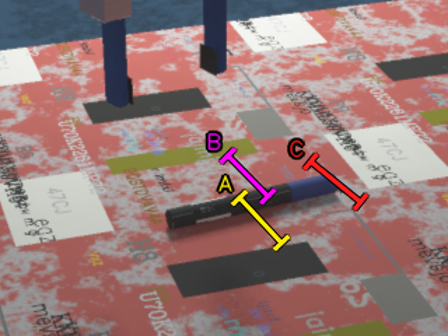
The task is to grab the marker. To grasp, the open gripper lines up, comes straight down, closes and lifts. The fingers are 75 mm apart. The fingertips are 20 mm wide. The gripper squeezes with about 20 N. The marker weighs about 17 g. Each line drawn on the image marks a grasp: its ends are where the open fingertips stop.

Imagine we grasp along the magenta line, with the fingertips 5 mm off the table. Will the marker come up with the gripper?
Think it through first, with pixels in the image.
Open fingertips: [227, 155] and [268, 196]
Way in: a finger hits the marker at [276, 186].
Answer: No
